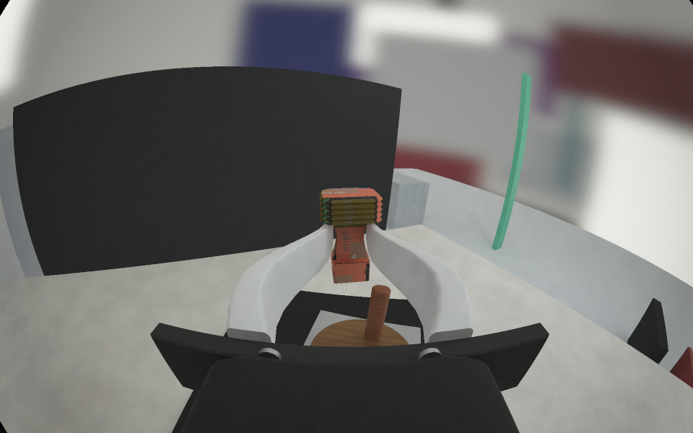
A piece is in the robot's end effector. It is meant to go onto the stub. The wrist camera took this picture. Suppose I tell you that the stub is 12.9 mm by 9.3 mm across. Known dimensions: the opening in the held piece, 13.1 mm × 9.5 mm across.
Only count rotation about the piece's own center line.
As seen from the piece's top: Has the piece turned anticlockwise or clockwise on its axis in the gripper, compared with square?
Anticlockwise
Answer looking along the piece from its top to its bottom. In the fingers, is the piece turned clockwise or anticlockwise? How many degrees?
8° anticlockwise
